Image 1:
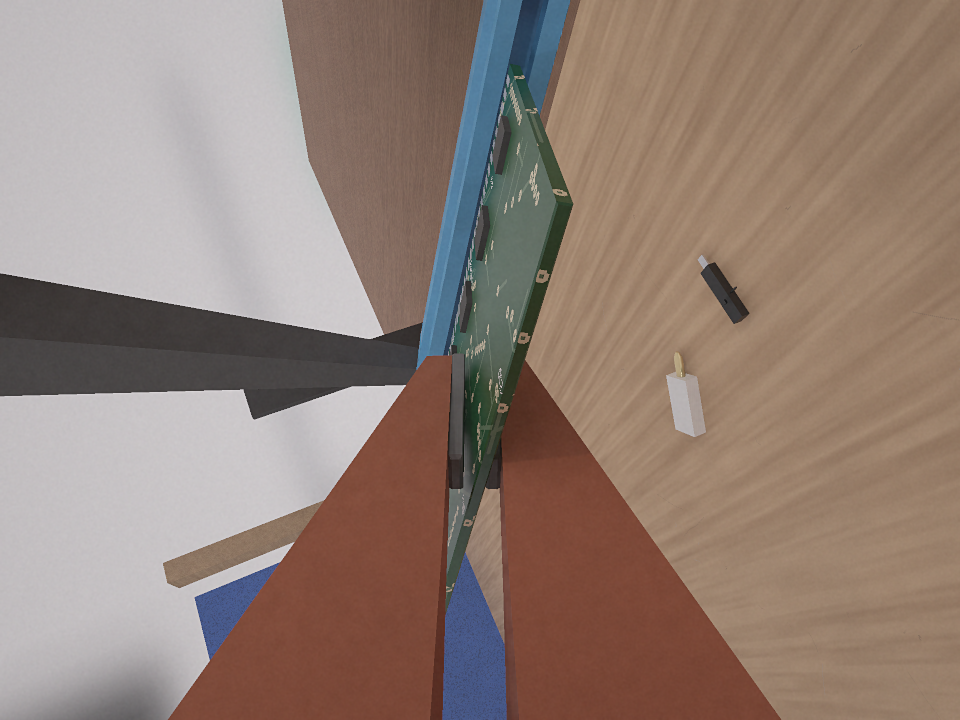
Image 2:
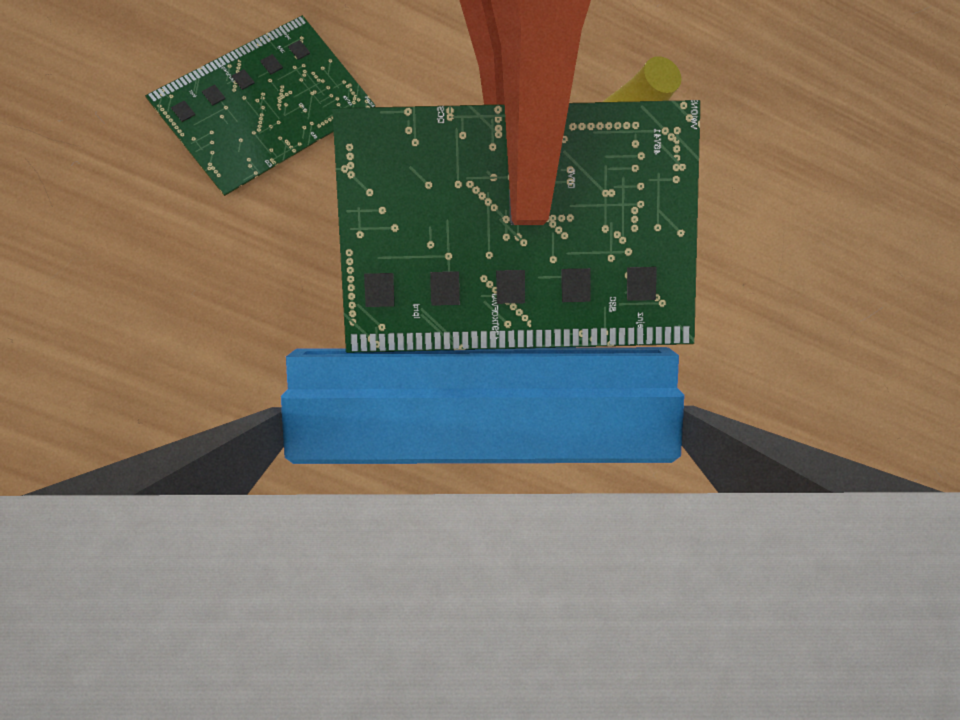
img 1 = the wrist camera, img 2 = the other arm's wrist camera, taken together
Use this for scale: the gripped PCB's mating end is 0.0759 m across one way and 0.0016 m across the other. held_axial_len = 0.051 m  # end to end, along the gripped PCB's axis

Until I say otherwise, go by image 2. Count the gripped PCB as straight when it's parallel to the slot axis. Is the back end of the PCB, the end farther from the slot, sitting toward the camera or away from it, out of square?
Away from it
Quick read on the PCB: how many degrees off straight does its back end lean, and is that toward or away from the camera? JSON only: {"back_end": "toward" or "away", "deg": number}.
{"back_end": "away", "deg": 2}
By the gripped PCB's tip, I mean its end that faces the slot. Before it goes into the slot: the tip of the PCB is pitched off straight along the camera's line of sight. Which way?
Toward the lens
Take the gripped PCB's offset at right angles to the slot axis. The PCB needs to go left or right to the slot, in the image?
Left
